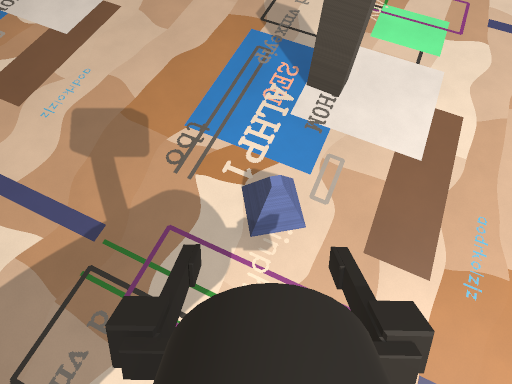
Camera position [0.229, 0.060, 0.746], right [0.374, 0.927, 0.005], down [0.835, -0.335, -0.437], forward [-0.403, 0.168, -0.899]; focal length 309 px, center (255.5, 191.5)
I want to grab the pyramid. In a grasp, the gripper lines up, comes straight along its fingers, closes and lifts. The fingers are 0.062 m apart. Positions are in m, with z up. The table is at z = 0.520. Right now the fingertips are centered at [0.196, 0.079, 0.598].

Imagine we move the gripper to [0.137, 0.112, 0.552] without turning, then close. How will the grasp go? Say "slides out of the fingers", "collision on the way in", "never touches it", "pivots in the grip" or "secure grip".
secure grip

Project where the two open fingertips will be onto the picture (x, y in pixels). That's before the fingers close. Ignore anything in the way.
[229, 177] and [316, 179]

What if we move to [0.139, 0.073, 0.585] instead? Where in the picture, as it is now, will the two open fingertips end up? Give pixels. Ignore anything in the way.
[165, 174] and [270, 176]

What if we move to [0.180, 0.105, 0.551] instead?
[241, 235] and [336, 236]

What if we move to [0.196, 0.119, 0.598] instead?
[276, 225] and [399, 227]

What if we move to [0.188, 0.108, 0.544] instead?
[251, 247] and [344, 249]

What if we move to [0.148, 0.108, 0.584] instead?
[226, 169] and [329, 171]

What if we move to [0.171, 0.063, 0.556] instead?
[174, 243] and [273, 245]

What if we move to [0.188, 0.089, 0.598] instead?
[214, 232] and [338, 234]
